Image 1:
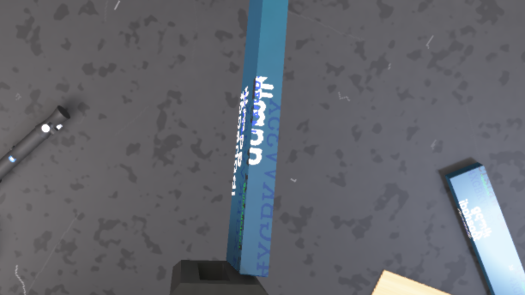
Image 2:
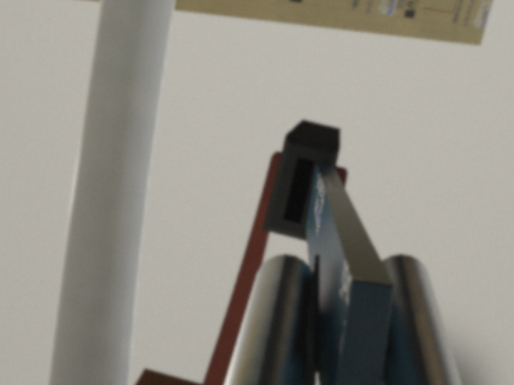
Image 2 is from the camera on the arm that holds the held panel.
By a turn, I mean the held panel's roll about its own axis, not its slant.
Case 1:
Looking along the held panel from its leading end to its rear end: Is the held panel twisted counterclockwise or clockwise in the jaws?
Counterclockwise
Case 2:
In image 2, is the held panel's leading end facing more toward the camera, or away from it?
Away
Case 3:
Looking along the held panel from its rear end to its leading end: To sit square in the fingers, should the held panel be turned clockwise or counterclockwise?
Counterclockwise
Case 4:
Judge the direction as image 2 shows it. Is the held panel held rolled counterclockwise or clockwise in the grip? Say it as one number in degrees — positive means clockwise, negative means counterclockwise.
10
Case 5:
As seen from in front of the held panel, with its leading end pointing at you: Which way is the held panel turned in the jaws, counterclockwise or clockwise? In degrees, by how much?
10° counterclockwise
